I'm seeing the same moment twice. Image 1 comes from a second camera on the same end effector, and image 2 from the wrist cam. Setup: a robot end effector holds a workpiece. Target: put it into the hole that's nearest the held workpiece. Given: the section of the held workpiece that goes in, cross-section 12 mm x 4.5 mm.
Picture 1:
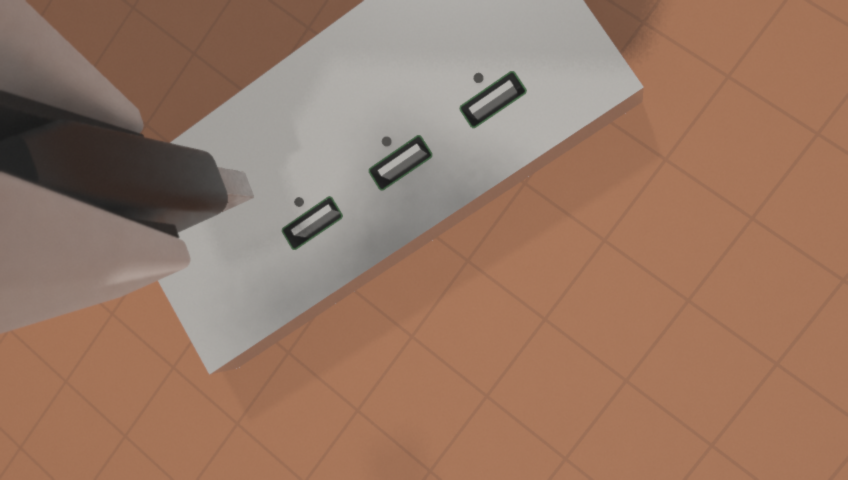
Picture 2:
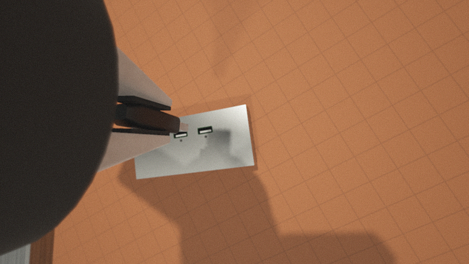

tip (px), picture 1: (217, 199)
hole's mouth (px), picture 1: (311, 223)
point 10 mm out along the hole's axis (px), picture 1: (293, 219)
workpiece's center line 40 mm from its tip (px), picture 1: (60, 183)
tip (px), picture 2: (179, 127)
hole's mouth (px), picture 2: (205, 130)
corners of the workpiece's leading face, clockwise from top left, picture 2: (171, 124), (188, 124), (188, 131), (170, 131)
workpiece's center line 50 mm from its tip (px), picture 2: (117, 112)
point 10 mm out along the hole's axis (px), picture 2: (200, 129)
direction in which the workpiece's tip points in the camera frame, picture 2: [0.25, 0.11, 0.96]
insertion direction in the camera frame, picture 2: [0.24, 0.05, 0.97]
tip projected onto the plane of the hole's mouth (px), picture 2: (204, 131)
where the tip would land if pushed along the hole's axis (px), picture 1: (312, 219)
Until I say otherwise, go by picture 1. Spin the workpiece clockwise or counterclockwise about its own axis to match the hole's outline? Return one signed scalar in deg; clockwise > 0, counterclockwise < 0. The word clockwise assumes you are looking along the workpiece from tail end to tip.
-10
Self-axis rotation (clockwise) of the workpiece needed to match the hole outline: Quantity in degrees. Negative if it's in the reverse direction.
-10
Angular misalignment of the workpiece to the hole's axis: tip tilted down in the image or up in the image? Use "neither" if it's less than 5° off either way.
neither
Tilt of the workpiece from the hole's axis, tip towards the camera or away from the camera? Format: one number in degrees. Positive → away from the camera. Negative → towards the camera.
3
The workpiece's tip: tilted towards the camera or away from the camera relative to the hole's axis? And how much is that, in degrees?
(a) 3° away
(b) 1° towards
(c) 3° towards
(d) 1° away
a
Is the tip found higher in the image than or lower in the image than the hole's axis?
higher
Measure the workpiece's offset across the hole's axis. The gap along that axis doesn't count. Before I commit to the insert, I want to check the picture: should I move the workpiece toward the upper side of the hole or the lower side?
Move it toward the lower side in the picture.
